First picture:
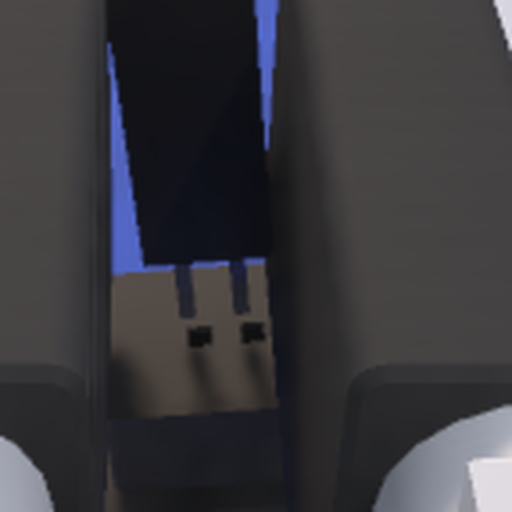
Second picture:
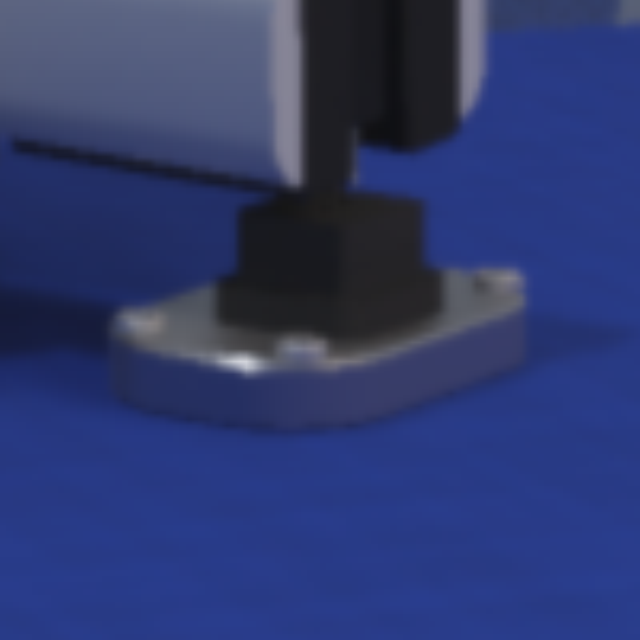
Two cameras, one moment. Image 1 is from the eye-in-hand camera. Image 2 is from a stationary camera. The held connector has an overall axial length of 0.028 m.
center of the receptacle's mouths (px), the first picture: (226,334)
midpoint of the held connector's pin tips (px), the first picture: (214,310)
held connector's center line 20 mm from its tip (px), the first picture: (188,65)
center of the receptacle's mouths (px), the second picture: (332,204)
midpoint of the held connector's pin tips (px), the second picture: (340,186)
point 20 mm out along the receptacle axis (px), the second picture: (336,7)
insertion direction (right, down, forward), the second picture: [-0.02, 1.00, 0.06]
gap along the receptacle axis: 1.9 mm
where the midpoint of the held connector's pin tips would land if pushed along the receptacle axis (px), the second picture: (339,204)
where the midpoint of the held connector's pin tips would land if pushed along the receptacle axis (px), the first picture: (216,330)
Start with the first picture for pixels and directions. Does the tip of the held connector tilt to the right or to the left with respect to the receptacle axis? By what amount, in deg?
right, 1.6°
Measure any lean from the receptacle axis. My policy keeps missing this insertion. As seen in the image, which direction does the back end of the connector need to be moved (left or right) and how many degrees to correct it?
Right, 1.6 degrees
